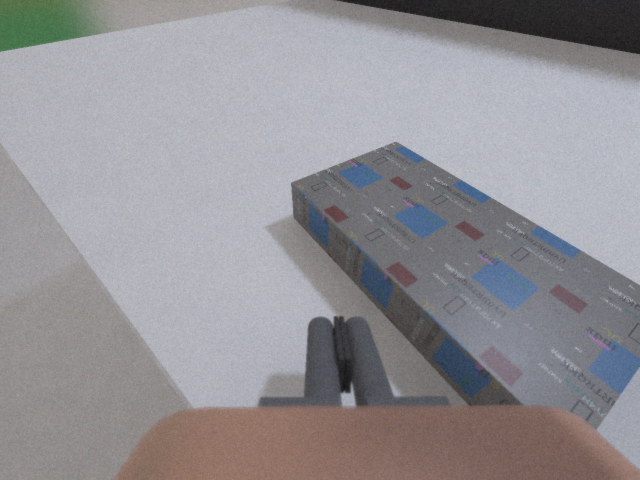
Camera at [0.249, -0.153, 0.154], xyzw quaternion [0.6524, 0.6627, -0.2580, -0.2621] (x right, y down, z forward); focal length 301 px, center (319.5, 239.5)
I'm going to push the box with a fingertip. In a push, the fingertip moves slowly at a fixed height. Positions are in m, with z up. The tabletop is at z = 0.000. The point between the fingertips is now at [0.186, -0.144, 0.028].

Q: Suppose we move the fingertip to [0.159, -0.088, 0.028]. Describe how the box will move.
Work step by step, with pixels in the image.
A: The push goes from [338, 329] to [446, 282].
In the image, it goes mostly right.
The center of mass is at [440, 252]. Projected to the push's height, it's at [447, 238].
The push's line passes below the center of mass.
Pushing right, below the center of mass, turns it counterclockwise.
Answer: It slides, and turns counterclockwise by about 15° (seen from above).
